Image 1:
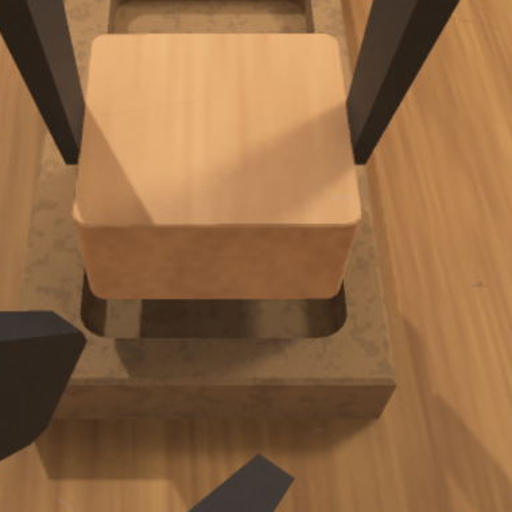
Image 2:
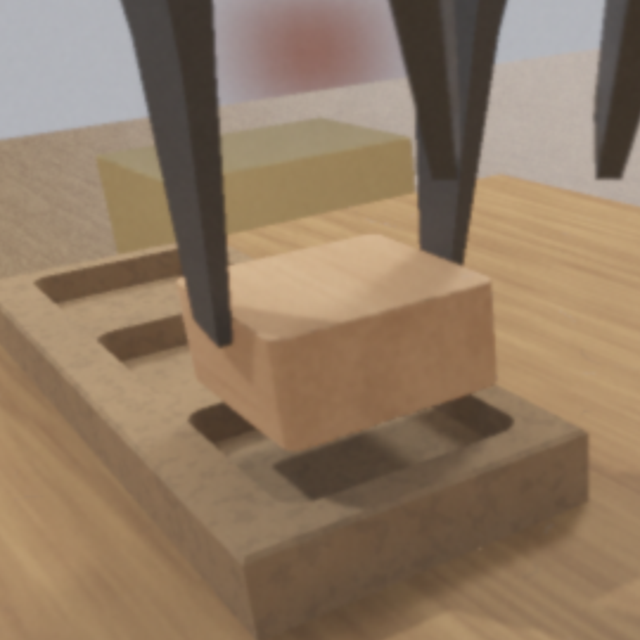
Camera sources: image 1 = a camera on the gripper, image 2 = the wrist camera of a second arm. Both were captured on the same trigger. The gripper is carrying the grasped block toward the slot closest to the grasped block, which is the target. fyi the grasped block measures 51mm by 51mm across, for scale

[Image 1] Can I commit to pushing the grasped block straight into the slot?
Yes. It's lined up and straight, so slide it straight in.
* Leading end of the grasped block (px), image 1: (214, 202)
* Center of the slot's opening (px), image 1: (212, 230)
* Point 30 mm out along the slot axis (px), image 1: (214, 131)
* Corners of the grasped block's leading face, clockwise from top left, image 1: (105, 120), (320, 119), (340, 299), (89, 300)
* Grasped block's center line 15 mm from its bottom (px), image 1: (215, 152)
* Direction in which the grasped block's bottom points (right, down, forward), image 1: [0.00, 0.47, 0.88]
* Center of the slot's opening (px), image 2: (347, 419)
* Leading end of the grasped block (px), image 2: (343, 380)
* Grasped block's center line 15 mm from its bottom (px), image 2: (335, 316)
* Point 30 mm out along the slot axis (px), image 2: (331, 292)
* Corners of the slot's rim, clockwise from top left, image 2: (179, 414), (392, 351), (526, 424), (287, 511)
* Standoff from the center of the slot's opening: 10 mm
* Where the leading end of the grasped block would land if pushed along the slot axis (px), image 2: (349, 419)
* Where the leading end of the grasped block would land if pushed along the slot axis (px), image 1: (213, 230)
